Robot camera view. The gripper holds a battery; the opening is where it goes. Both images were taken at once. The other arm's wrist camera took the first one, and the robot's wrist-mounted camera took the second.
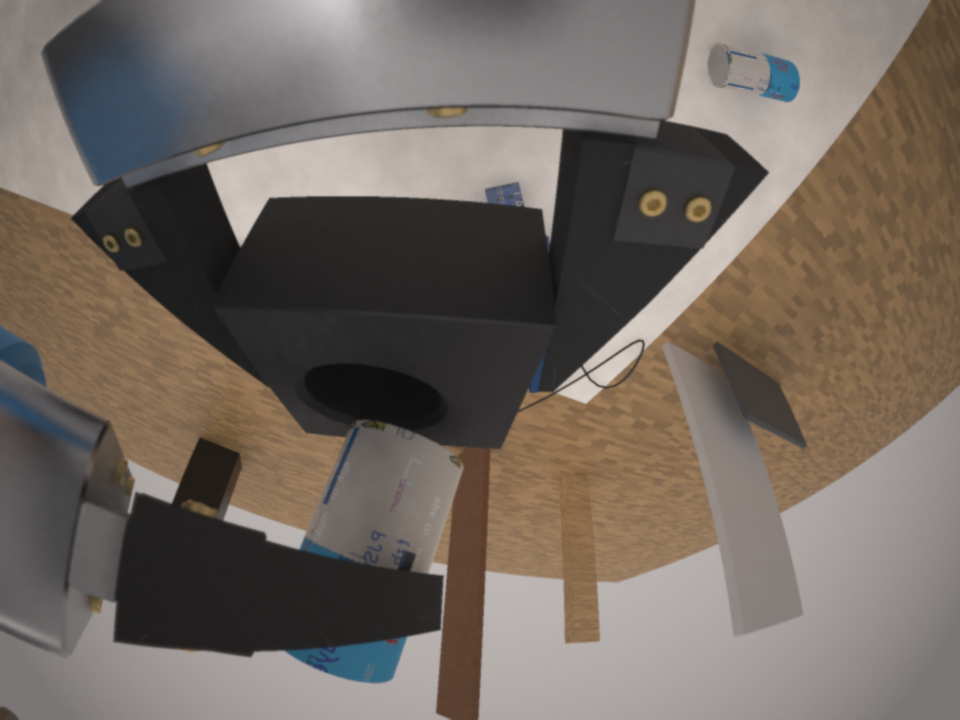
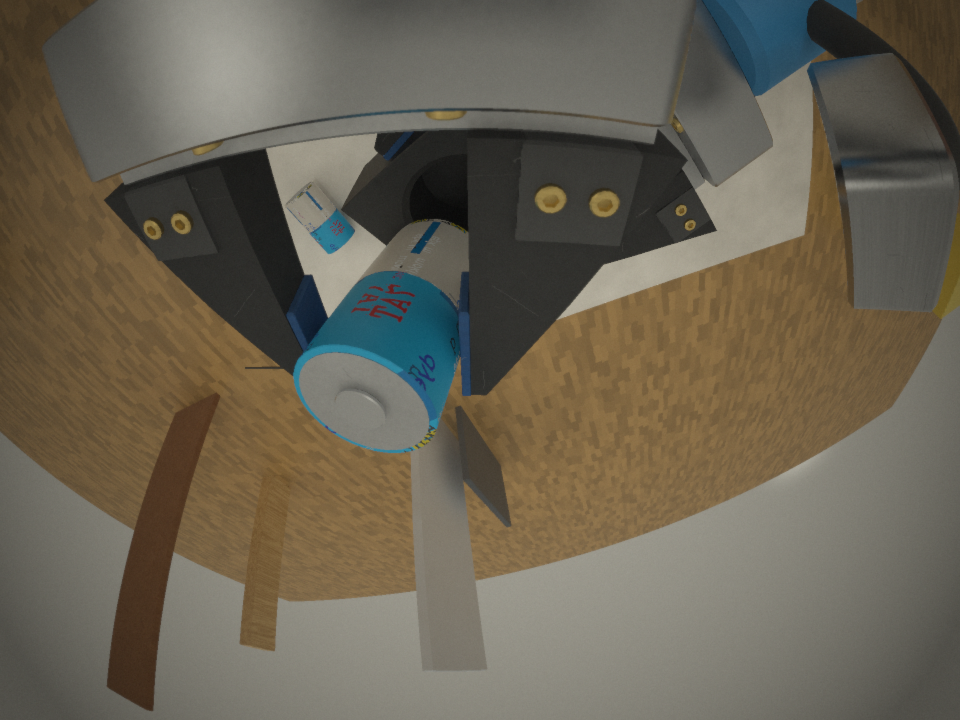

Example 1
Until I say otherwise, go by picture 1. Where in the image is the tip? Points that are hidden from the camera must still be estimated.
(406, 448)
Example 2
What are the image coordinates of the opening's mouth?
(370, 403)
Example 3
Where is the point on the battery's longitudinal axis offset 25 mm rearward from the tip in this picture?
(374, 532)
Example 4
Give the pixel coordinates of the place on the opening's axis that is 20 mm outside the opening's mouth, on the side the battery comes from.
(359, 484)
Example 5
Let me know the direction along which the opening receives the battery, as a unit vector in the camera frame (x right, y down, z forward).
[0.02, -0.86, 0.51]
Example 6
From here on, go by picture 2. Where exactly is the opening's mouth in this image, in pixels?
(464, 210)
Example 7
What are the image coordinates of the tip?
(436, 265)
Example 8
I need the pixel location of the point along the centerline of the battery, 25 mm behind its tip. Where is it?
(412, 309)
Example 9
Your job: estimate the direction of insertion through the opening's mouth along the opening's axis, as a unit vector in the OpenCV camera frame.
[0.02, -0.80, 0.60]
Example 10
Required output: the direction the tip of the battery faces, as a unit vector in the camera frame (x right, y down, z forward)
[0.18, -0.66, 0.73]
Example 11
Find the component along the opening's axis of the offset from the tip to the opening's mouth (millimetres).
4.6
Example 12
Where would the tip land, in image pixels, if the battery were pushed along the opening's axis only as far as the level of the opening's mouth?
(438, 256)
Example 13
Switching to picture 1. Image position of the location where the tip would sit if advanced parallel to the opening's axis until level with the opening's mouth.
(408, 432)
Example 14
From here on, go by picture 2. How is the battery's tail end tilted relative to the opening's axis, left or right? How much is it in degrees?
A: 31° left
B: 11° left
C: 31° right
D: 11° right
B
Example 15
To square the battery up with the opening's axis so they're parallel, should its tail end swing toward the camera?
no
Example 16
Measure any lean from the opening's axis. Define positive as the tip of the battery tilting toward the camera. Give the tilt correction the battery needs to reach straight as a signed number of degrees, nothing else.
10
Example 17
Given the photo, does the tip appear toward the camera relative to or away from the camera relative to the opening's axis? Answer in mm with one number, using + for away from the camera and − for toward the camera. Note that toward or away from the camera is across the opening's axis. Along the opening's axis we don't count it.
19.0
